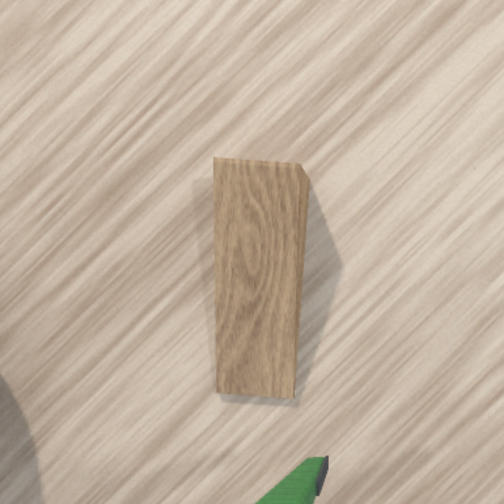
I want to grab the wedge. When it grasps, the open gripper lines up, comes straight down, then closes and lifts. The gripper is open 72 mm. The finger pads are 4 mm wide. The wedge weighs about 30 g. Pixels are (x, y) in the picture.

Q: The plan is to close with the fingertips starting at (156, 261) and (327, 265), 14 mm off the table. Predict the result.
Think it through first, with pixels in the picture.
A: Way in: clear.
The fingers overlap it by 3 mm from their tips.
Width at the pads: 34 mm
Once gripped, the pads press on it head-on.
Weight: about 30 g
Center of mass: (261, 255), 4 mm horizontally from the middle of where it's gripped
The pads can hold that.
Answer: It's held firmly, and lifts cleanly.
